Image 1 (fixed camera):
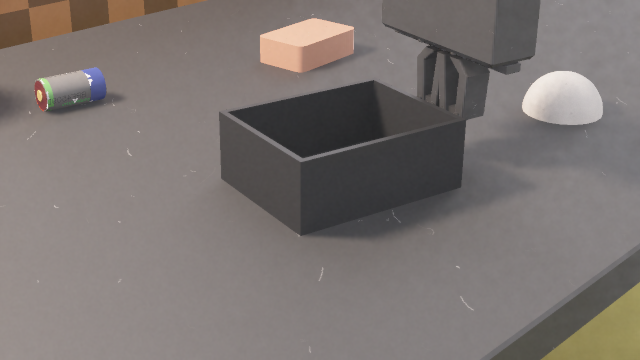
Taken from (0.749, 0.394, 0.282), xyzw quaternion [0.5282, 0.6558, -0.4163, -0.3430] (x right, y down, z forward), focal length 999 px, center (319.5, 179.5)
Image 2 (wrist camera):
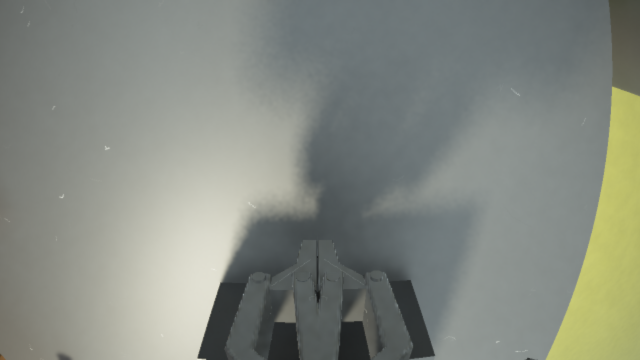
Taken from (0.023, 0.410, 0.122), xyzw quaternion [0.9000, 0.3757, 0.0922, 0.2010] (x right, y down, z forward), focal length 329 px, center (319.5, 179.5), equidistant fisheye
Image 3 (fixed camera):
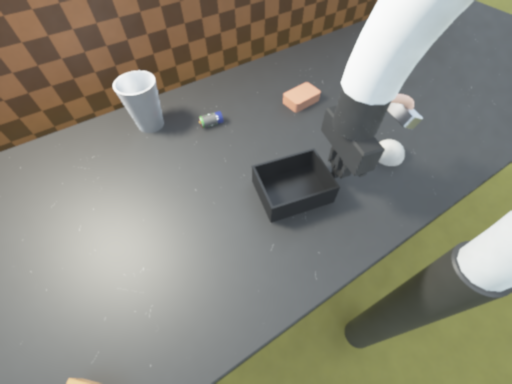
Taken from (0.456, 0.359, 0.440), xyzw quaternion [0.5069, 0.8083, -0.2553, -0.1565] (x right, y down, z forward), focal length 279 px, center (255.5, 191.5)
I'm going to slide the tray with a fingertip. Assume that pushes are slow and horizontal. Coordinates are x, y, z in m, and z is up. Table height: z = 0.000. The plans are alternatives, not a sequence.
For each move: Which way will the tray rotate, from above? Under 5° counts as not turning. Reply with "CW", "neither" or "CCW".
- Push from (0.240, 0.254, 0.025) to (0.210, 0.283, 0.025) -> CCW
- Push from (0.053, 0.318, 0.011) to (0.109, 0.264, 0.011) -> CCW
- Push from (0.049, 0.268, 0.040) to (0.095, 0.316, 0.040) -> CW
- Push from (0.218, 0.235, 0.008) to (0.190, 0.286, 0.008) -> CCW
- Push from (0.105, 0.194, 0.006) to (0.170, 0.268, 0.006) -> CCW
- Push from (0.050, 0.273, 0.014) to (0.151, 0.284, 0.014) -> CW
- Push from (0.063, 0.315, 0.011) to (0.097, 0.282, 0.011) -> CCW
